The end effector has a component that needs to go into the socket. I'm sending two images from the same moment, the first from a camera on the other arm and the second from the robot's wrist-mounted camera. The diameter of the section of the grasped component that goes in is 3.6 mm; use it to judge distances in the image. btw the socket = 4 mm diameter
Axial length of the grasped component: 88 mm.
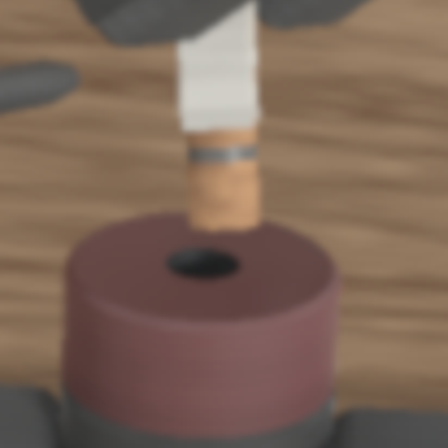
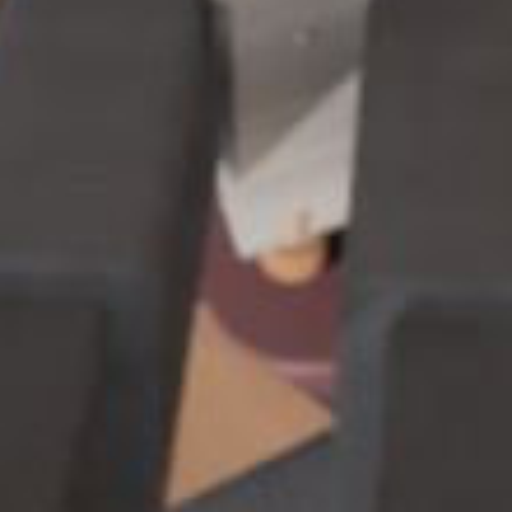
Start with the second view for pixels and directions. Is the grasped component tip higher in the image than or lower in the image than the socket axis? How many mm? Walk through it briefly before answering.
Leading end at (292, 250), socket at (317, 234)
Gap along the axis ≈ 2.7 mm
Pushed straight in, it lands at (306, 261)
Its miss has a component of 26.8 px toward the bottom of the picture
Scale that way ≈ 18.94 px/mm
Offset = 26.8 / 18.94 = 1.4 mm
Answer: lower, 1.4 mm
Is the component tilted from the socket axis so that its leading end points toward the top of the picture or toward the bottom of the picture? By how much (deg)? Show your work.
Leading end at (292, 250)
20 mm back along its center line: (290, 74)
If it were straight, that would be at (182, 159)
The difference has a component of 85.0 px toward the top of the picture
At about 20.75 px/mm, that's 85.0 / 20.75 = 4.1 mm
Its rear end leans asin(4.1 / 20) = 12° that way, so its leading end points toward the bottom of the picture
Answer: down, 12°
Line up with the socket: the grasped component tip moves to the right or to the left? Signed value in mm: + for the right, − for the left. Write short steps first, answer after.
Leading end at (292, 250), socket at (317, 234)
Gap along the axis ≈ 2.7 mm
Pushed straight in, it lands at (306, 261)
Its miss has a component of 10.6 px to the left
Scale that way ≈ 17.77 px/mm
Offset = 10.6 / 17.77 = 0.6 mm
Answer: 0.6
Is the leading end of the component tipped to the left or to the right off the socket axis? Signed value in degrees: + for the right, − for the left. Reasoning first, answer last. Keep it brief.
Leading end at (292, 250)
20 mm back along its center line: (290, 74)
If it were straight, that would be at (182, 159)
The difference has a component of 99.4 px to the right
At about 19.76 px/mm, that's 99.4 / 19.76 = 5.0 mm
Its rear end leans asin(5.0 / 20) = 14° that way, so its leading end points to the left
Answer: -14
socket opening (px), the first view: (202, 263)
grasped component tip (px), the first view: (224, 225)
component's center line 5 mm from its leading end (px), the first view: (221, 128)
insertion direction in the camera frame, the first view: [-0.04, 0.96, 0.27]
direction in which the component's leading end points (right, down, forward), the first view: [0.04, 1.00, -0.04]
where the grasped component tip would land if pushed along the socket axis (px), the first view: (222, 274)
